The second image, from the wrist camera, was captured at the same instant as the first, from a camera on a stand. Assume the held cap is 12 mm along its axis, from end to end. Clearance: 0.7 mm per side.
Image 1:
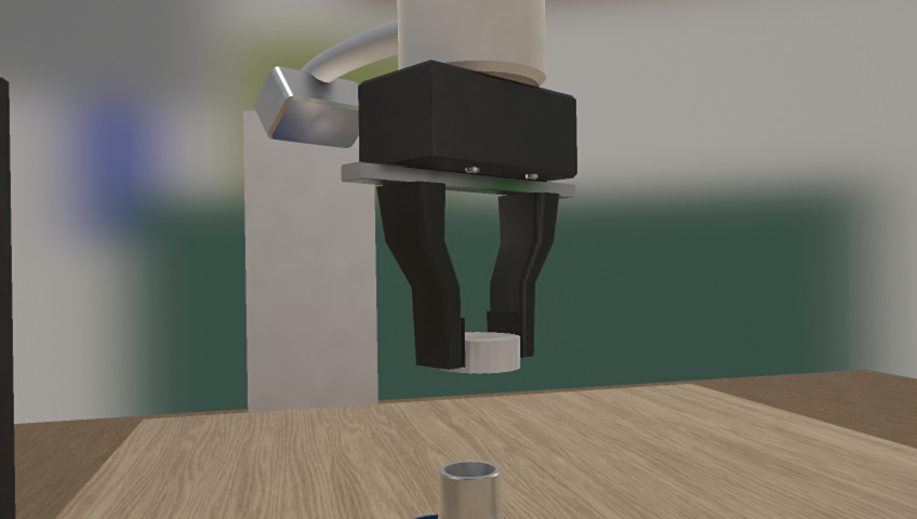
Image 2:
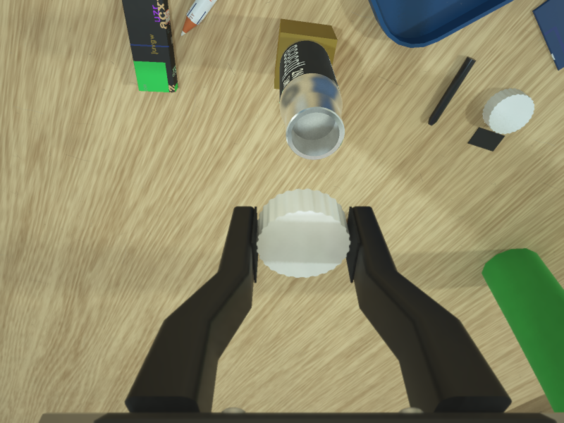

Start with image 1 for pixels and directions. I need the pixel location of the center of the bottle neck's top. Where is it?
[469, 469]
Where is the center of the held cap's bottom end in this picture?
[478, 366]
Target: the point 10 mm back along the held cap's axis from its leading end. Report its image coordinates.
[478, 341]
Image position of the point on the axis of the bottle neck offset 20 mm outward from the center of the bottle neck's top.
[469, 421]
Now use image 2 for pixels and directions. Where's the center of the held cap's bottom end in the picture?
[301, 223]
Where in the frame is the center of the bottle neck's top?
[315, 135]
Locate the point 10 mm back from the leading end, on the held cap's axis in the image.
[303, 242]
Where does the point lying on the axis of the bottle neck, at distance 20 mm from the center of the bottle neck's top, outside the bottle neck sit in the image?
[318, 158]
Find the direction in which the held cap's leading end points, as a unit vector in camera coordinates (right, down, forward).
[-0.01, -0.63, 0.77]
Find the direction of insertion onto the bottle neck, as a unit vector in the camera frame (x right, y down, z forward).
[0.00, -0.62, 0.78]
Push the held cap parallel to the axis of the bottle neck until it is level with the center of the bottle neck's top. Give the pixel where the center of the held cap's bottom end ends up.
[297, 161]
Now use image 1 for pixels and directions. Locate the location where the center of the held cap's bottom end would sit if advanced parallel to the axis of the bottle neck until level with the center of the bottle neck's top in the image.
[480, 480]
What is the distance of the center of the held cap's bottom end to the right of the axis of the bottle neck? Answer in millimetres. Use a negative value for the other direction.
4.3
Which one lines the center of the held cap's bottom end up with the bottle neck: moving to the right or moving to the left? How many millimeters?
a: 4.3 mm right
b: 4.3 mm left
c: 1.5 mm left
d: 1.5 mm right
b
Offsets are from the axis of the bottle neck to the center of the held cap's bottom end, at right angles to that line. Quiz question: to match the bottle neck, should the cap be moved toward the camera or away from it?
Away from it
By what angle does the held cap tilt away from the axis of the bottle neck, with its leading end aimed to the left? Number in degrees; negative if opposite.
1
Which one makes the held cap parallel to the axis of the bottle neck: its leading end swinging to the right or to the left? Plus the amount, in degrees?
1° right
